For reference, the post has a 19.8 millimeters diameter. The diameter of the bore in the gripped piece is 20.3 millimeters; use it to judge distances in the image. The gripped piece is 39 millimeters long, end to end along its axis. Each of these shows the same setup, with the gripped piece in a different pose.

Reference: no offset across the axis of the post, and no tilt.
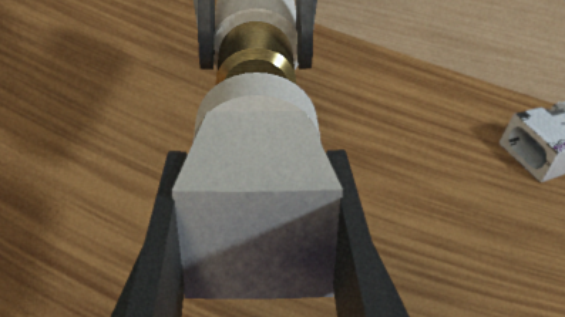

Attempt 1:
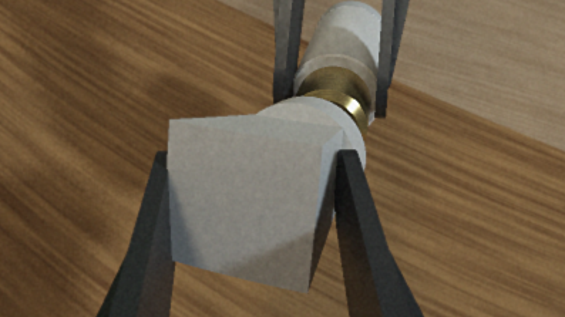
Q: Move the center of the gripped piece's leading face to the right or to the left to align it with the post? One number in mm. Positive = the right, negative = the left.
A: +2.5

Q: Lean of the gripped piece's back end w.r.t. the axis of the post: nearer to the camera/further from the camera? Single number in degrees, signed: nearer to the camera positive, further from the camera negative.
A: +12

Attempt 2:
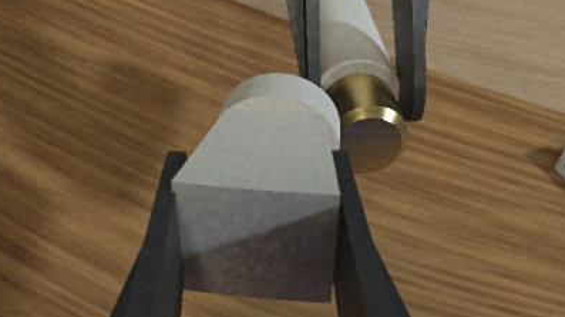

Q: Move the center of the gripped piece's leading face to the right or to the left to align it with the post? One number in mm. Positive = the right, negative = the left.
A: +19.0

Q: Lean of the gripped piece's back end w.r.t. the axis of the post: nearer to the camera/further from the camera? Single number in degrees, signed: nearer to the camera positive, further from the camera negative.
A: +2

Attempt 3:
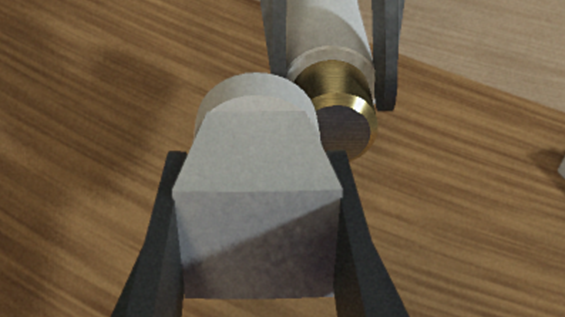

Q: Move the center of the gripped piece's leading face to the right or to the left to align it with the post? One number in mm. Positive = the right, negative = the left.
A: +17.3

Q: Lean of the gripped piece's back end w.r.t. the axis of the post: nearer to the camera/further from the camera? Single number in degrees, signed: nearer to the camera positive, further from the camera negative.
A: 0

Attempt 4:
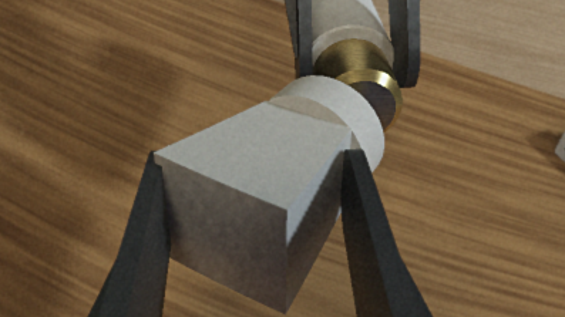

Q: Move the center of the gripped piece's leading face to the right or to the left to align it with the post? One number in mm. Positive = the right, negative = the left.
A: +8.2

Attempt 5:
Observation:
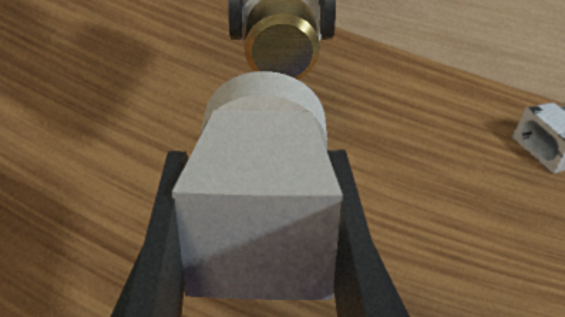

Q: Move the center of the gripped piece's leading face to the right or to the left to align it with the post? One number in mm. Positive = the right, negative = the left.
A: +4.5

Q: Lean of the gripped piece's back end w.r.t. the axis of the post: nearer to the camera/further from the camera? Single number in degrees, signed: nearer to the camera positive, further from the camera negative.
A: -4

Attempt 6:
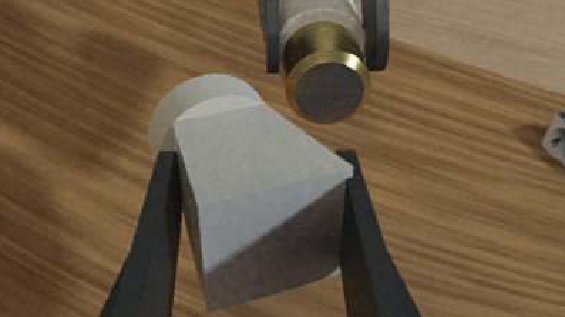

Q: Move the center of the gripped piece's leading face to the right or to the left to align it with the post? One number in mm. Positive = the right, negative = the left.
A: +27.4

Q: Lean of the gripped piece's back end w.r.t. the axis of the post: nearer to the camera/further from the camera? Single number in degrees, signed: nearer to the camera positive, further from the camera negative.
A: -1

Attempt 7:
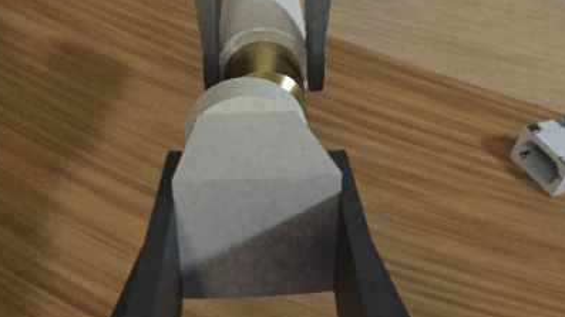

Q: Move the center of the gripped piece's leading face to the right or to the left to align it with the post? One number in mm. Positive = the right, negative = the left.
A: +4.2

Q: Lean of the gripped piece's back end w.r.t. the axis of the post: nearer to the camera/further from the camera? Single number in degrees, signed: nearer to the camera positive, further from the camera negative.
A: +5
